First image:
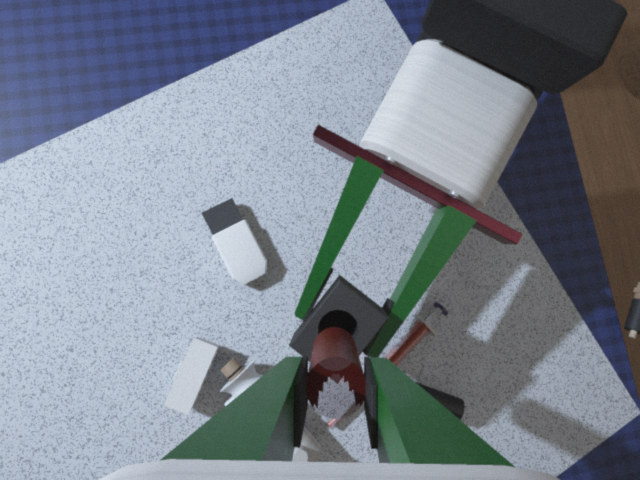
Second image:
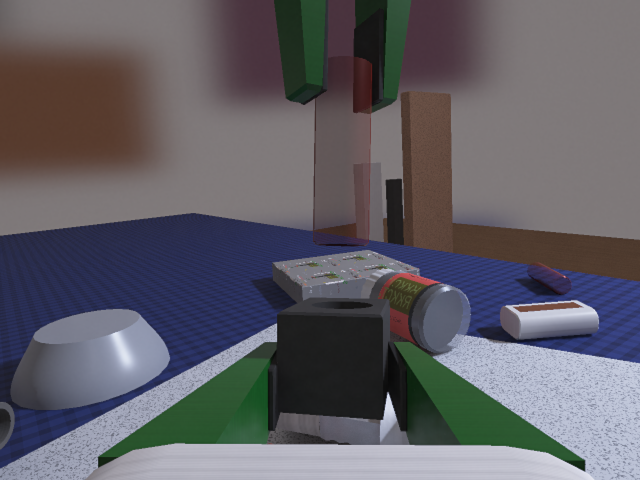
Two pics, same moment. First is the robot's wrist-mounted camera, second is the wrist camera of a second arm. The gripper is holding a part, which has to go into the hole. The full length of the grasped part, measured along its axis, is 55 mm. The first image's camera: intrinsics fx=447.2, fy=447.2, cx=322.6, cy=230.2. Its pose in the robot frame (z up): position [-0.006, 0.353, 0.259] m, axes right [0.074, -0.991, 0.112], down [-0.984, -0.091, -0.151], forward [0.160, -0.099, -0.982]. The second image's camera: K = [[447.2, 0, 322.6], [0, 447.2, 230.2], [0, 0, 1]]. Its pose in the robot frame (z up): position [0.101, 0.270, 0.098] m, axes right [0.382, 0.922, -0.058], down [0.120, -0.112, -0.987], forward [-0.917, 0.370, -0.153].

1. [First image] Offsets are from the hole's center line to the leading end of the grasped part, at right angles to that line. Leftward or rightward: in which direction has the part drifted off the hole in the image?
Leftward
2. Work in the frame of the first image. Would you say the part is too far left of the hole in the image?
Yes
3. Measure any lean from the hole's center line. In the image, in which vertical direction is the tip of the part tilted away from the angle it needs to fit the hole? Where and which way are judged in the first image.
Down
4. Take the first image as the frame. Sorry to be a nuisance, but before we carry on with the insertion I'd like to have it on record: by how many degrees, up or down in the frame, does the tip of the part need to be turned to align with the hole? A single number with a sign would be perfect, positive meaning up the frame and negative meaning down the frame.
+3°
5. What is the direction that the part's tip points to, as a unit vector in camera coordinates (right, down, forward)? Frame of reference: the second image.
[-0.02, 1.00, 0.01]
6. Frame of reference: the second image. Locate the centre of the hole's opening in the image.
[342, 304]
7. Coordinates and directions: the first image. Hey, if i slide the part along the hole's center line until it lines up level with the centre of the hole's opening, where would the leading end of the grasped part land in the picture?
[334, 338]
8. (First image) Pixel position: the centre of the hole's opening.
[338, 330]
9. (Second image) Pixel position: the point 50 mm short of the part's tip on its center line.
[343, 84]
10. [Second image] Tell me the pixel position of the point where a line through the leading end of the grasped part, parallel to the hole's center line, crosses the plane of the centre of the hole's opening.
[340, 303]
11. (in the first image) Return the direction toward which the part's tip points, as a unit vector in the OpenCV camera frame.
[0.02, 0.06, 1.00]
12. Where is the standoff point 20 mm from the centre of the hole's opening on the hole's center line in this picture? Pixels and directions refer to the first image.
[338, 340]
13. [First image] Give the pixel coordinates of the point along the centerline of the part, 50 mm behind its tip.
[335, 382]
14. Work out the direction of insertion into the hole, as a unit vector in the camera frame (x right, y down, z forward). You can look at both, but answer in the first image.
[0.03, 0.00, 1.00]
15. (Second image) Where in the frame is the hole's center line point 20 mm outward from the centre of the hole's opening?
[342, 238]
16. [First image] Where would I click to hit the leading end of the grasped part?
[334, 348]
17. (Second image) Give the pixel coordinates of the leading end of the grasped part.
[340, 245]
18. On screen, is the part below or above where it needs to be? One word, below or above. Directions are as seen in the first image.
below
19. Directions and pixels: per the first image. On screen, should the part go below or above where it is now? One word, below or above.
above
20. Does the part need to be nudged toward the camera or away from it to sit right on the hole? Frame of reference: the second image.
Toward it
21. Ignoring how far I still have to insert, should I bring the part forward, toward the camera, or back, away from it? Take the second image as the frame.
I should bring it forward.
